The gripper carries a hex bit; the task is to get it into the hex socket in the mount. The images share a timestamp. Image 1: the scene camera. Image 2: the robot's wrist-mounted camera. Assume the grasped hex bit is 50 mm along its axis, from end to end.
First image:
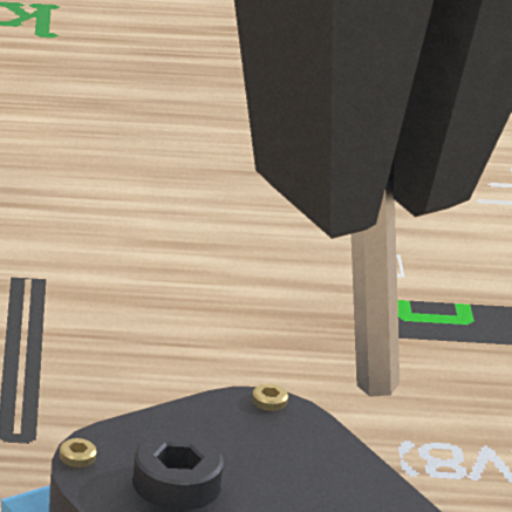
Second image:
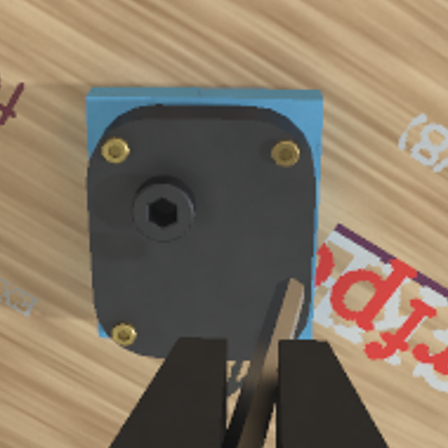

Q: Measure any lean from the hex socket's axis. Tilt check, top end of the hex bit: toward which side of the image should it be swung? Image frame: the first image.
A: Right
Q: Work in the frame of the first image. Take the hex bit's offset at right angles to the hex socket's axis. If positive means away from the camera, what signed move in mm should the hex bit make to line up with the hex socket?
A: -6 mm
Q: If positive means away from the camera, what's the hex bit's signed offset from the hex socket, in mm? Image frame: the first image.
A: +6 mm
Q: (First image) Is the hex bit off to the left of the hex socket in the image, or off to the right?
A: It's off to the right.
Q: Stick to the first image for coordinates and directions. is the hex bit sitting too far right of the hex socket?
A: yes
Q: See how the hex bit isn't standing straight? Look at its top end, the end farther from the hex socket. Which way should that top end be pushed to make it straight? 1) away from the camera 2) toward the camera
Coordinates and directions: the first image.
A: 1
